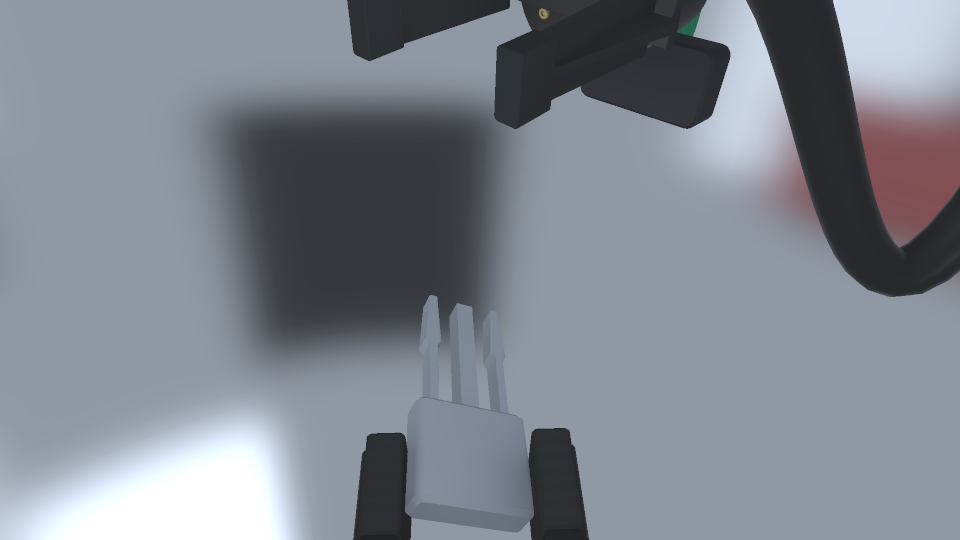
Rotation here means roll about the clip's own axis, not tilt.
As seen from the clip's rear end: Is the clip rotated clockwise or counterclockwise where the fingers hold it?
clockwise

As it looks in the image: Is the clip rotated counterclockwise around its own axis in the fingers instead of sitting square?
no
